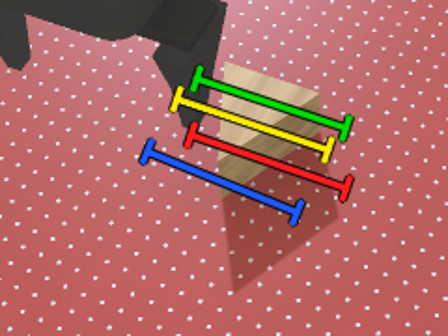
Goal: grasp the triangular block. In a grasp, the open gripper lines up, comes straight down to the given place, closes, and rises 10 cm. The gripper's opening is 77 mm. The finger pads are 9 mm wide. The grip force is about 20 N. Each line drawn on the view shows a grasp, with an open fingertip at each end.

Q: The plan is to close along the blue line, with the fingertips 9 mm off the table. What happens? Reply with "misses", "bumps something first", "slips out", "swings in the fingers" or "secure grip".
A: secure grip
